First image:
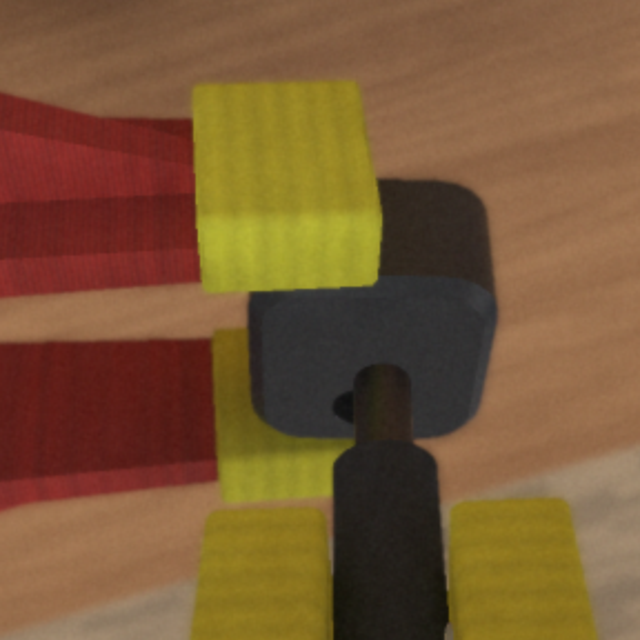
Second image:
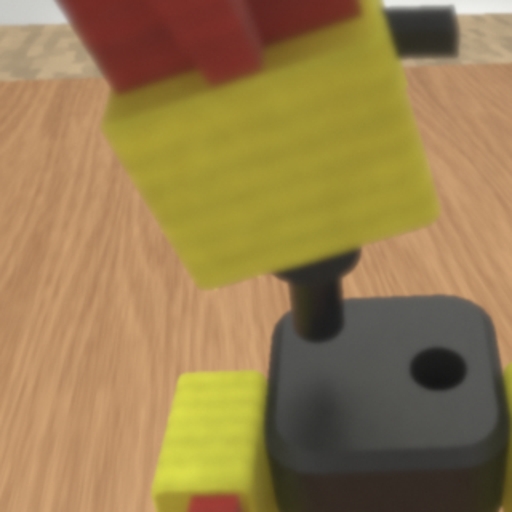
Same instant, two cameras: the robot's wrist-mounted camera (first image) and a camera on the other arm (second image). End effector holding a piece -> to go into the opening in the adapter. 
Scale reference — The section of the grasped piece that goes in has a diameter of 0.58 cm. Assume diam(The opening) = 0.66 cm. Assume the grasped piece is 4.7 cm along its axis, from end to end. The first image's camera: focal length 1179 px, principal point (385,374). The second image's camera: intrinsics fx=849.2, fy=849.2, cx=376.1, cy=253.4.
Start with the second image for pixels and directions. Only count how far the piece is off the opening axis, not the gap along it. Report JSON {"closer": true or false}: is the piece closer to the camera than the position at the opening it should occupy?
{"closer": false}
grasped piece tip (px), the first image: (381,380)
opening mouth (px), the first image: (361,407)
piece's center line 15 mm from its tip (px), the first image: (386,508)
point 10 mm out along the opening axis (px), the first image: (362,482)
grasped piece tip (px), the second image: (319,325)
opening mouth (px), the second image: (438,368)
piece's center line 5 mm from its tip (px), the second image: (316,292)
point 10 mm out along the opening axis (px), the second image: (439,307)
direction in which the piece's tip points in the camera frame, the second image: [0.02, 0.76, 0.65]
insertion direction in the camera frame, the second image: [0.03, 0.75, 0.66]
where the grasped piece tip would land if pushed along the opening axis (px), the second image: (323,363)
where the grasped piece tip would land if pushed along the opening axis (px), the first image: (380,330)
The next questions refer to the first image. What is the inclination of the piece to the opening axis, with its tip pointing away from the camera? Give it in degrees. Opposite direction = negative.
-1
